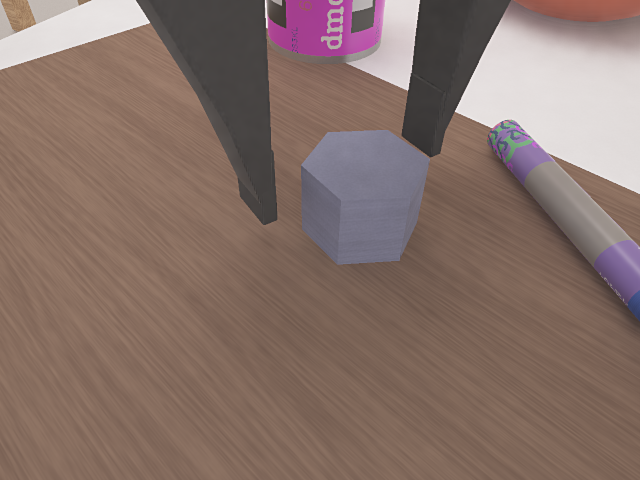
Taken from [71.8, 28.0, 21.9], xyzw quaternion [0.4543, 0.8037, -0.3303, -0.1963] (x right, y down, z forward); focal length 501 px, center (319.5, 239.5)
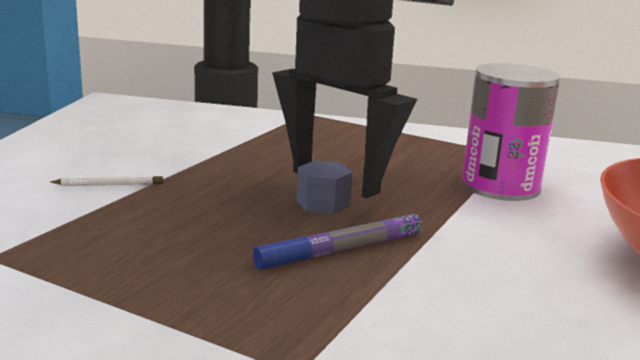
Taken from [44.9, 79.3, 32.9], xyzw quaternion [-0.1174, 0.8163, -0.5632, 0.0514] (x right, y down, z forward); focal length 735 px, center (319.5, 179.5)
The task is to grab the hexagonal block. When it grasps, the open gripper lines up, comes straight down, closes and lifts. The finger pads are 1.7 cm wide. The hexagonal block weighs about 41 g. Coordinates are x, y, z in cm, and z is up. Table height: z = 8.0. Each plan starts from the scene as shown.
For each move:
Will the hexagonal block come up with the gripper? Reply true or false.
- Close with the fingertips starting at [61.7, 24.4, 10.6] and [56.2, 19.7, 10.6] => true
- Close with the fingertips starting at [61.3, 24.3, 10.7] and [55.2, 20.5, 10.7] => true
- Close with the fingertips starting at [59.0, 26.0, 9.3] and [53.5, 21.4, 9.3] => false
